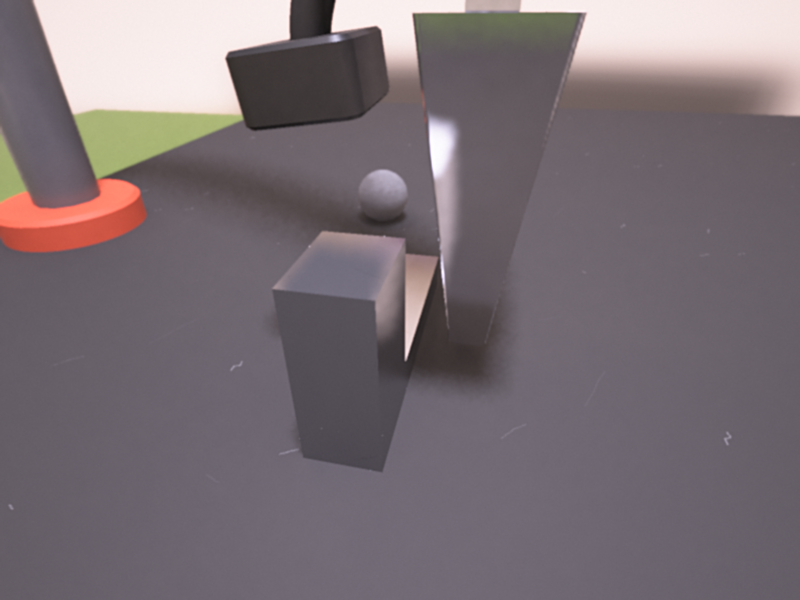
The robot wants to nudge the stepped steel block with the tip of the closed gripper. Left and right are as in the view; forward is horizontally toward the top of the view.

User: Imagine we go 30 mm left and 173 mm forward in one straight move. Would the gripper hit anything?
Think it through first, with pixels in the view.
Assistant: Path of the gripper's tip: (467, 338) to (400, 201)
Height above the table: 7 mm to 7 mm
After 36 mm, a finger hits the stepped steel block at (429, 284).
Answer: Yes.
